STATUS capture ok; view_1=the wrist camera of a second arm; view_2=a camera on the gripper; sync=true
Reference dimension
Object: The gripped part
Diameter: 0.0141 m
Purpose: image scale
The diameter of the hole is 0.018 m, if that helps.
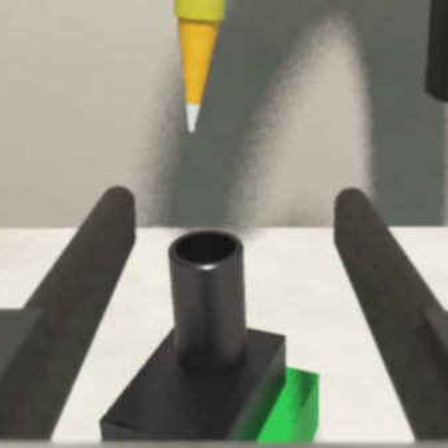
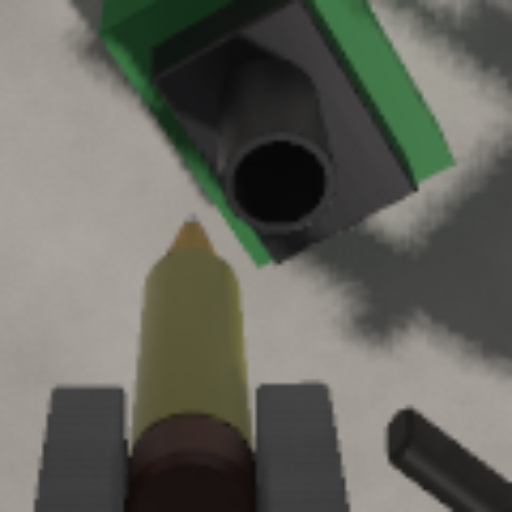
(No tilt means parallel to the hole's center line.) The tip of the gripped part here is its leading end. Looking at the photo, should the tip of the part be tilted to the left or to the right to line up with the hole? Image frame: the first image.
To the right.
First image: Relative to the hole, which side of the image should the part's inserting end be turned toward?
Right
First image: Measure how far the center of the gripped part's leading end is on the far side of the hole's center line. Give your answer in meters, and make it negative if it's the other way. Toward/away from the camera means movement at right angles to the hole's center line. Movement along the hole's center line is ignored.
0.019
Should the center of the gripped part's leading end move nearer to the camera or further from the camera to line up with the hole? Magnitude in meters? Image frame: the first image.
0.019 m nearer
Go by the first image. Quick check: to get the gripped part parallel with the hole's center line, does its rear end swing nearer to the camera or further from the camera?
Nearer
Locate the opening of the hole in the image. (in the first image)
(205,247)
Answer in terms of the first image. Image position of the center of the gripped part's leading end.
(191,130)
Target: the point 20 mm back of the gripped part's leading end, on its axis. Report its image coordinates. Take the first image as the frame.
(195,62)
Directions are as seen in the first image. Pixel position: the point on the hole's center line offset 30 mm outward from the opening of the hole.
(200,151)
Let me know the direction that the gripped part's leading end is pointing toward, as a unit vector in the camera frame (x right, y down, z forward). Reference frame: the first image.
[-0.09, 0.94, 0.34]
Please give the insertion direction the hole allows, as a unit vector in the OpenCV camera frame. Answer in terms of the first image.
[0.03, 0.90, 0.43]
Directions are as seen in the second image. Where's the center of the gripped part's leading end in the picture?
(191,217)
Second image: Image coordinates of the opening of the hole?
(279,183)
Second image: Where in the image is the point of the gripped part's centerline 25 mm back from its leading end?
(191,272)
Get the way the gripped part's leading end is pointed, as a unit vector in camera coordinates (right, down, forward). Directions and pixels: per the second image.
[-0.01, -0.27, 0.96]
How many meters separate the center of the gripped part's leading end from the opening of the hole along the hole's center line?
0.029 m
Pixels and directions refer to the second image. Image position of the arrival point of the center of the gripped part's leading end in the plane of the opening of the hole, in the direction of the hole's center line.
(190,144)
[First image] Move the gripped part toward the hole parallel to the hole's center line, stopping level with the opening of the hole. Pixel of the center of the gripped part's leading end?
(196,218)
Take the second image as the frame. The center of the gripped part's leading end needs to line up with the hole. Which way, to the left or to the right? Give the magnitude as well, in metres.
0.016 m right
